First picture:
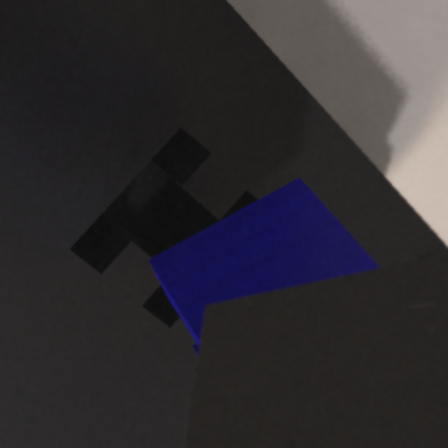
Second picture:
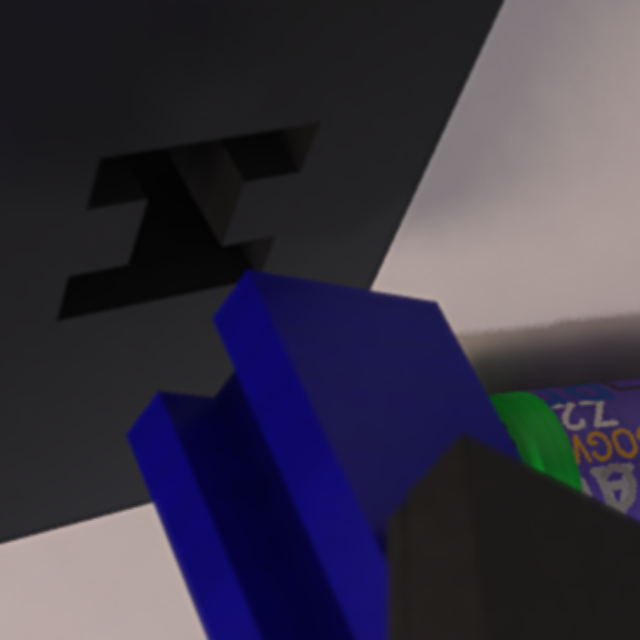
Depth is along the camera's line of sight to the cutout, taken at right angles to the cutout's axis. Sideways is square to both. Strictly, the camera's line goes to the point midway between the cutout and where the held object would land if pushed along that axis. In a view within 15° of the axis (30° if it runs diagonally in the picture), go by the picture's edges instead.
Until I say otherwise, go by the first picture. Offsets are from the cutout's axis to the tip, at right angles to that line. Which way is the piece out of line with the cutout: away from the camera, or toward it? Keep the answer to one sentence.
It is out of line away from the camera.

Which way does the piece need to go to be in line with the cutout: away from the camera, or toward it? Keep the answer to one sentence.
It needs to go toward the camera.

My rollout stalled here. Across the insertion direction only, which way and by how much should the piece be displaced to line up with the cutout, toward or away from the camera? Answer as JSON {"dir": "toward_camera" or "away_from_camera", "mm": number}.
{"dir": "toward_camera", "mm": 1.0}

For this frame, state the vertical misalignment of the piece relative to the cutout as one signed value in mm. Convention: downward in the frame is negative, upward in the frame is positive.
+1.7 mm

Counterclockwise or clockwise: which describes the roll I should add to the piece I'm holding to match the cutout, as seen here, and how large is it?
Counterclockwise, 18°.

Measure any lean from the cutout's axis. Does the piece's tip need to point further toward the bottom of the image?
Yes

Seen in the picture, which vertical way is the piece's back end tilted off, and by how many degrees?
Down, 7°

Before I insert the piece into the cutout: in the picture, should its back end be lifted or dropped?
Lifted

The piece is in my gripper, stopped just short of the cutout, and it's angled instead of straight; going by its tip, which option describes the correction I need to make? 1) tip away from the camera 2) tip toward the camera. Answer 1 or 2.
2
